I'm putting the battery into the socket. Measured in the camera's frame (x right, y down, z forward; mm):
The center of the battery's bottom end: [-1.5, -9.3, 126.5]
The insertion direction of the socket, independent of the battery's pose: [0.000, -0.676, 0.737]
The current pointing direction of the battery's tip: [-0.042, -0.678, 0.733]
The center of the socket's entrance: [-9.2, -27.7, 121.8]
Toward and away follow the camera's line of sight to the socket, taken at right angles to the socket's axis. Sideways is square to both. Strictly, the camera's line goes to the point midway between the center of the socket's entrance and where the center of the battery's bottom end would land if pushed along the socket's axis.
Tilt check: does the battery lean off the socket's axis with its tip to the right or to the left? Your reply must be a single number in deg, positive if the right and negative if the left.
-2
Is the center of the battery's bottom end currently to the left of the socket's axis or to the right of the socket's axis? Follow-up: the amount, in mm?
right, 8.9 mm
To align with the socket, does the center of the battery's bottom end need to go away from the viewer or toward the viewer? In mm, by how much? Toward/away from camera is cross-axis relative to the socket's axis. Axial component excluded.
toward, 16.1 mm
